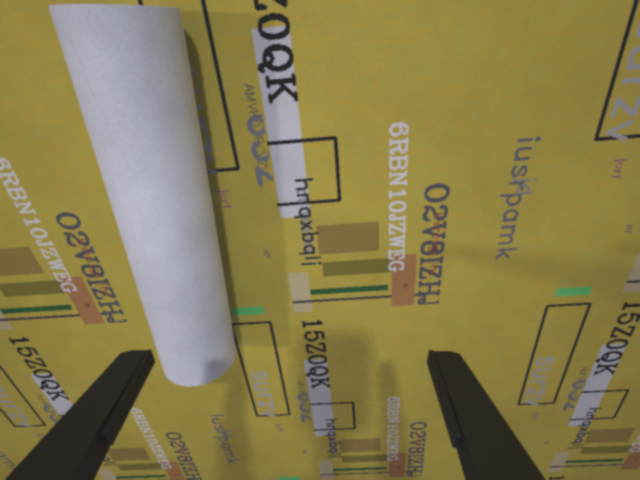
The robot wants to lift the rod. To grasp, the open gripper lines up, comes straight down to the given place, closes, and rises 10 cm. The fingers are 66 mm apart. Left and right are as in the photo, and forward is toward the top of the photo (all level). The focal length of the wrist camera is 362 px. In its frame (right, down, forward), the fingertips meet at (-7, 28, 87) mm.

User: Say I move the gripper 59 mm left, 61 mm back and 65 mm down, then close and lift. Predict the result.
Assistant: It's held firmly, and lifts cleanly.

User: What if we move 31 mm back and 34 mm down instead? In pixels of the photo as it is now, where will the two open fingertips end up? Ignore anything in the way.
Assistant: (211, 342) and (391, 343)

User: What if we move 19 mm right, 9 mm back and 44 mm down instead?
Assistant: (262, 278) and (446, 278)

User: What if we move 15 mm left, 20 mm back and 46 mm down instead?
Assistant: (174, 298) and (349, 298)

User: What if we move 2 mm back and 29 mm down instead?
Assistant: (193, 287) and (403, 287)

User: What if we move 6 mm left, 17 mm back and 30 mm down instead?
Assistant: (183, 322) and (379, 322)

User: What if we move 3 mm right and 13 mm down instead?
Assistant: (183, 318) and (426, 318)

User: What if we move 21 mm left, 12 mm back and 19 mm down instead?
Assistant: (119, 332) and (335, 333)
